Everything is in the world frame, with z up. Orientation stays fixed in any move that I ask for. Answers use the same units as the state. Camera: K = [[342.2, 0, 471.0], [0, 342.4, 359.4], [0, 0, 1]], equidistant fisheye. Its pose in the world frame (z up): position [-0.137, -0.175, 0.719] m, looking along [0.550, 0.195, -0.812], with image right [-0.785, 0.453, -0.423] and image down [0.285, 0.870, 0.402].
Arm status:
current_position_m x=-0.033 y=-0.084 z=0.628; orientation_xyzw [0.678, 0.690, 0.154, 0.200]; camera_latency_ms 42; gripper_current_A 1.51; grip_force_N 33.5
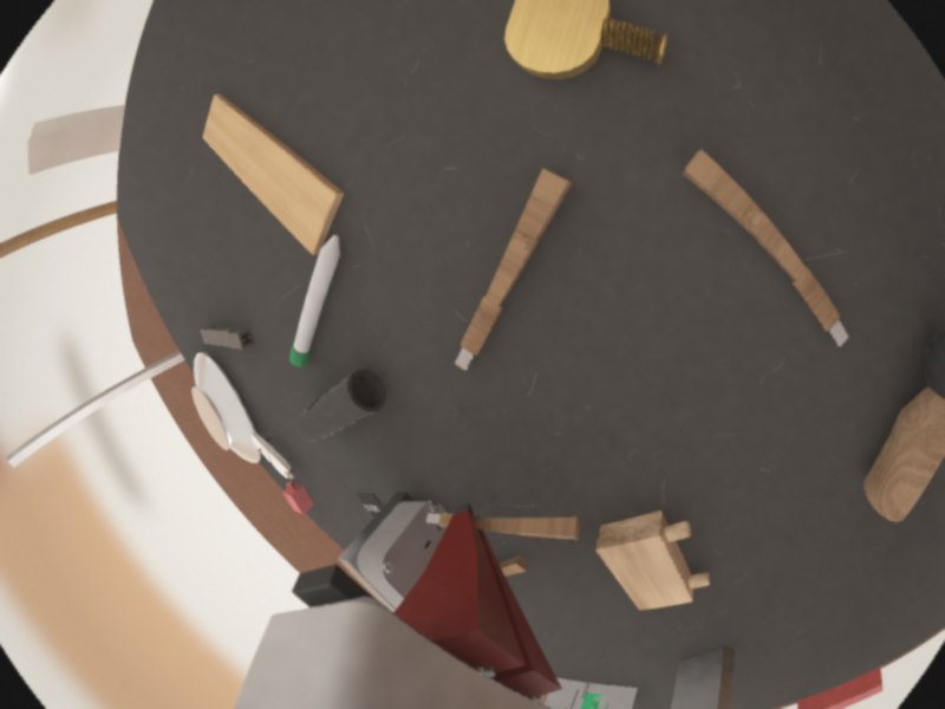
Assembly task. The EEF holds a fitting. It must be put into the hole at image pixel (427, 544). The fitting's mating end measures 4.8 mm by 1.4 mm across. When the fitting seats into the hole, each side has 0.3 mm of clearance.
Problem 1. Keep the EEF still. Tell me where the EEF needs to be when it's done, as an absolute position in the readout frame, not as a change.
x=-0.033 y=-0.084 z=0.628

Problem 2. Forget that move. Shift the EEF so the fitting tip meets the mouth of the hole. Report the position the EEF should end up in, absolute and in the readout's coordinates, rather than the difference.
x=-0.027 y=-0.070 z=0.634
